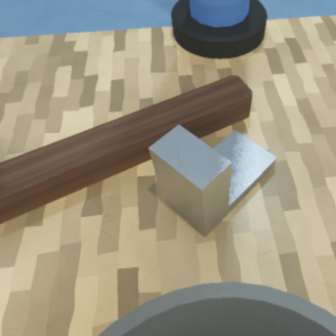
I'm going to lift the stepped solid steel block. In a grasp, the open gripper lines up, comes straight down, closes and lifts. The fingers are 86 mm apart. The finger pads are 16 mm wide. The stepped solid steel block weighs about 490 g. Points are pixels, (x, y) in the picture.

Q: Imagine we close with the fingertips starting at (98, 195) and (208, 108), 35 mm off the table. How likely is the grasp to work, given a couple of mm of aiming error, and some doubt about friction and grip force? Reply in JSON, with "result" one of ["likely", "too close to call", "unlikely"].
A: {"result": "unlikely"}
